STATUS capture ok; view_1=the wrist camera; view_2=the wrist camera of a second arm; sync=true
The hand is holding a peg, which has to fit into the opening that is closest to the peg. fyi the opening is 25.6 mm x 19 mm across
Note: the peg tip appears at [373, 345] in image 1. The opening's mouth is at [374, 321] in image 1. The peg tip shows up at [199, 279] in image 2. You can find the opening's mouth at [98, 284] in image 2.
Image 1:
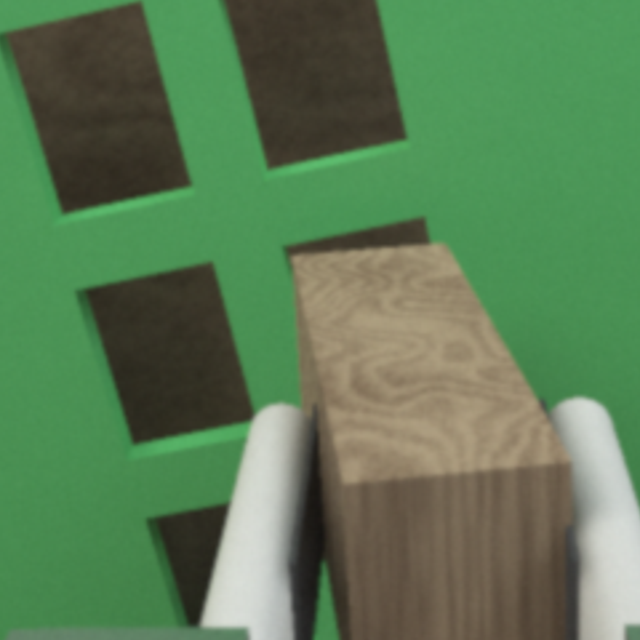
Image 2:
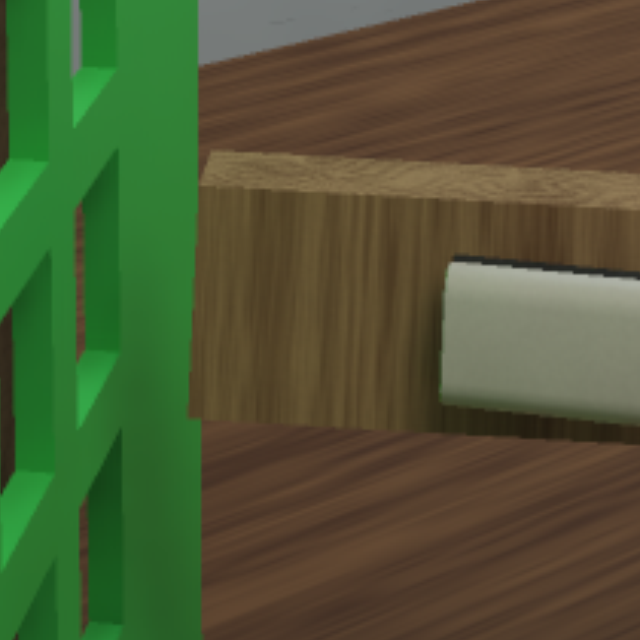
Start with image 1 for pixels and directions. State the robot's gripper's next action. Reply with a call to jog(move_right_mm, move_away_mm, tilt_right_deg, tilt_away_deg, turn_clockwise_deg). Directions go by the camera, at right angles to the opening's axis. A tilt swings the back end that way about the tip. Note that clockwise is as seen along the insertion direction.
jog(0.2, 1.4, -8, -1, -10)
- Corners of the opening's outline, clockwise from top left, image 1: [281, 246], [424, 215], [464, 393], [326, 420]
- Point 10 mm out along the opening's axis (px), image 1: [374, 350]
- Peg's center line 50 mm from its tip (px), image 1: [451, 576]
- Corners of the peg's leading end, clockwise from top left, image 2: [211, 150], [200, 367], [187, 418], [198, 185]
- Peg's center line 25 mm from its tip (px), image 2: [422, 292]
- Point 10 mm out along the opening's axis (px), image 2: [184, 291]
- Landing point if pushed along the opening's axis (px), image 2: [98, 272]
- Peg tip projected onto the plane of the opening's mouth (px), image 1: [373, 311]
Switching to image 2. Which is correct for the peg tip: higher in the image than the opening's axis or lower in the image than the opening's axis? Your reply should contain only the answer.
Higher
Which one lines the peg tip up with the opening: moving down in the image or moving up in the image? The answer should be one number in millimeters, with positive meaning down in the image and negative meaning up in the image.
+1
